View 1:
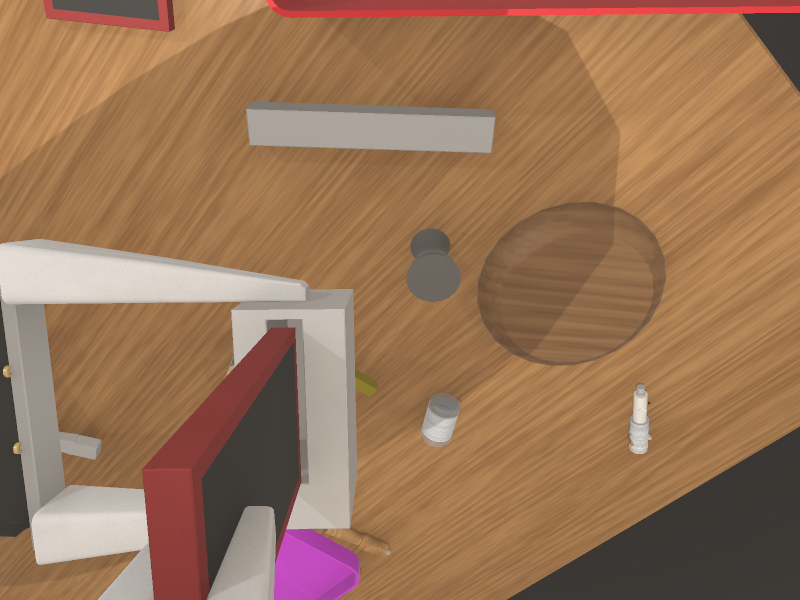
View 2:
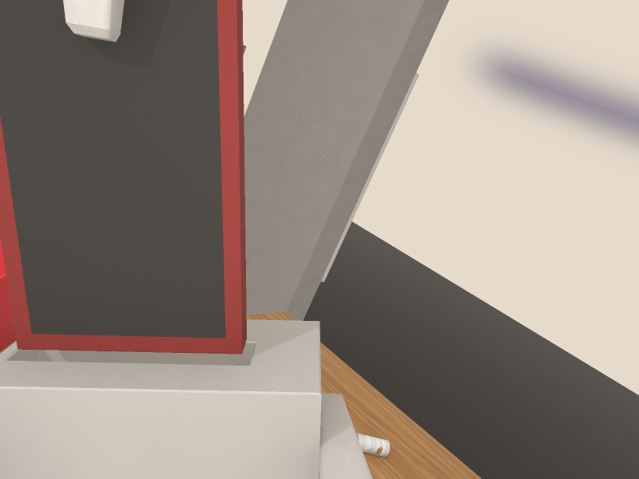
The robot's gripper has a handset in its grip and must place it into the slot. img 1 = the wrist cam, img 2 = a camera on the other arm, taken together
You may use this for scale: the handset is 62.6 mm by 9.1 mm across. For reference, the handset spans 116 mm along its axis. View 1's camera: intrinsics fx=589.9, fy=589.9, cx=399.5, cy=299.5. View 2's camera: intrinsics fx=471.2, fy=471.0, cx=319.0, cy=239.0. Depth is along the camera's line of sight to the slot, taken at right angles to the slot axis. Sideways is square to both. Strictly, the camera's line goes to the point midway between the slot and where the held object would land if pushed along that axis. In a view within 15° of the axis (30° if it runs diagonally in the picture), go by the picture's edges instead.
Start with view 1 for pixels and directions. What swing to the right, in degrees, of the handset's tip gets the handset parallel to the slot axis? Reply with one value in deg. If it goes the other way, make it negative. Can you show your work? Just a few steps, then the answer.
Tip at (286, 406)
50 mm back along its center line: (257, 464)
If it were straight, that would be at (257, 464)
The difference has a component of 0.0 px to the left
At about 3.32 px/mm, that's 0.0 / 3.32 = 0.0 mm
Its back end leans asin(0.0 / 50) = 0° that way
So: 0
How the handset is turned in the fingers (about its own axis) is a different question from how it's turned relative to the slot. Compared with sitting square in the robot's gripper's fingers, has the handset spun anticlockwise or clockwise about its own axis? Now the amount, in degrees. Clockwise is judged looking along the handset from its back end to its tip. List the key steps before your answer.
Across its tip, its midline runs from (275, 406) to (298, 406)
Square in the fingers, that would run from (275, 406) to (298, 406)
So it's rolled about 0°
So: 0°
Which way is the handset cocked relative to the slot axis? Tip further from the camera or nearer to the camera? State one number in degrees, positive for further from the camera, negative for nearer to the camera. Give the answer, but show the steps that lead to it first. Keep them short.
If it were straight, the handset would be seen about 23° from end-on
It's seen about 23° from end-on
Its back end leans 23 - 23 = 0°
So: 0
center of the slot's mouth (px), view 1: (287, 404)
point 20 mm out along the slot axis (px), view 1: (277, 424)
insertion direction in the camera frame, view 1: [-0.01, -0.18, 0.98]
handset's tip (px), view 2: (136, 344)
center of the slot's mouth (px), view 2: (136, 350)
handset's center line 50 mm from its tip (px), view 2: (122, 171)
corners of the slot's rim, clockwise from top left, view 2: (5, 359), (33, 337), (255, 341), (249, 364)
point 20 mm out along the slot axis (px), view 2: (131, 285)
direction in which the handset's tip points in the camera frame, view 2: [-0.03, 0.96, 0.26]
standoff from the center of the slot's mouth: 1.9 mm
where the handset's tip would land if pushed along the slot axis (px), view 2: (136, 350)
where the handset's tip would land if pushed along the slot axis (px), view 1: (287, 404)
